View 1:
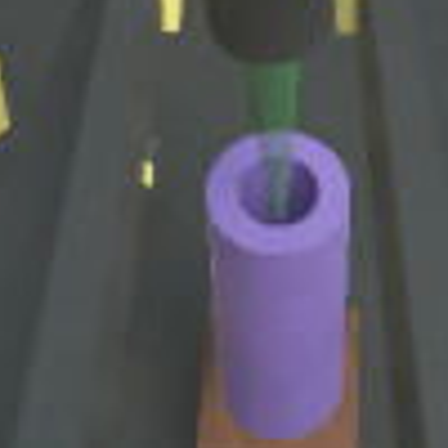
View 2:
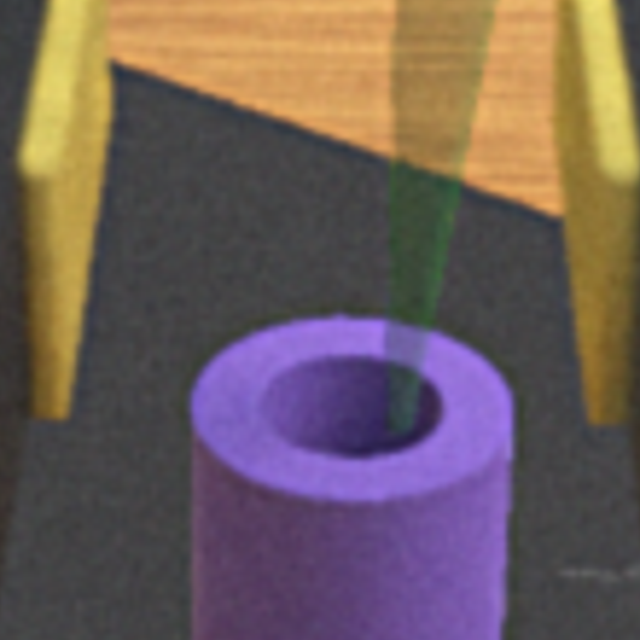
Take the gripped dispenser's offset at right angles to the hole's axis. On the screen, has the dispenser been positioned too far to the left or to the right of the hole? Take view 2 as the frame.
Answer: It has been positioned too far to the right.
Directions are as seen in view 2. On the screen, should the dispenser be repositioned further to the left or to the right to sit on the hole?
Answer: It should be repositioned further to the left.
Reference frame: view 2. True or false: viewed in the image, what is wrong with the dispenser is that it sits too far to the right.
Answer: True
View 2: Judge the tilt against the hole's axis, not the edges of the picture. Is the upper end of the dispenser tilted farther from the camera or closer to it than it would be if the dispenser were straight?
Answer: closer
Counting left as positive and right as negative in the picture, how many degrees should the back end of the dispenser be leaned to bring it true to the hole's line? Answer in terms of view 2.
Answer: 3°
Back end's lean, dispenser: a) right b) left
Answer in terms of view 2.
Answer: a
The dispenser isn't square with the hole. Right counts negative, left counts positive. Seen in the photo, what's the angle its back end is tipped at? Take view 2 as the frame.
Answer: -3°
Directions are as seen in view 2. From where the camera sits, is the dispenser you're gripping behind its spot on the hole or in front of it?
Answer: In front
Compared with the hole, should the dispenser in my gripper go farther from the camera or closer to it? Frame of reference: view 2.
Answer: It should go farther from the camera.
